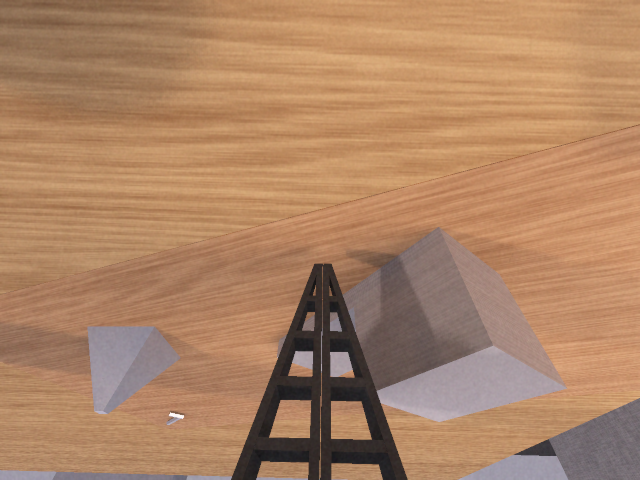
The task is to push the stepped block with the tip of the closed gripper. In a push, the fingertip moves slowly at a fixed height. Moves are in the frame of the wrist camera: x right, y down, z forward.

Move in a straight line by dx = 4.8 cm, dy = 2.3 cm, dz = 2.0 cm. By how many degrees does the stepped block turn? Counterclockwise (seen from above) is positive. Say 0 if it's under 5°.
-25

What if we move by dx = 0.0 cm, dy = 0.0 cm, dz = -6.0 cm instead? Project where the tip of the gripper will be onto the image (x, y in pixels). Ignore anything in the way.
(325, 294)
